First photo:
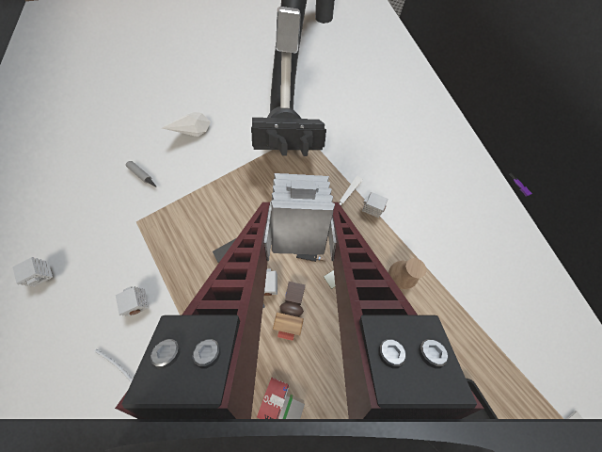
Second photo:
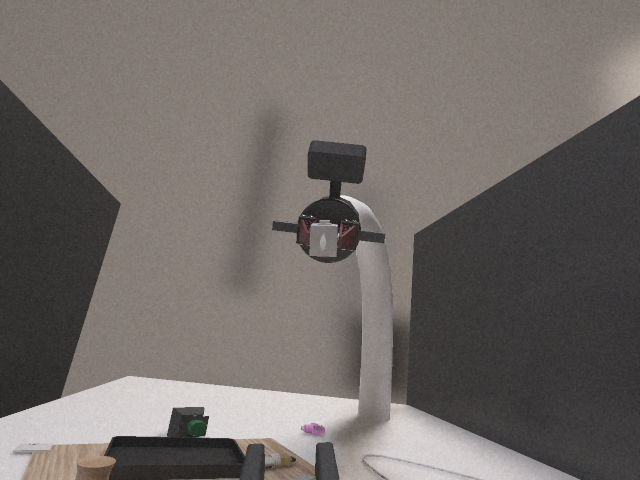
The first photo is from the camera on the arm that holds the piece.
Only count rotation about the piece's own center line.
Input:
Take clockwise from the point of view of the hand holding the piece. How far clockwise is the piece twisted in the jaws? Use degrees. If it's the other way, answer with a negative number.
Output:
4
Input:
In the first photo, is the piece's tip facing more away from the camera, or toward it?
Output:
away
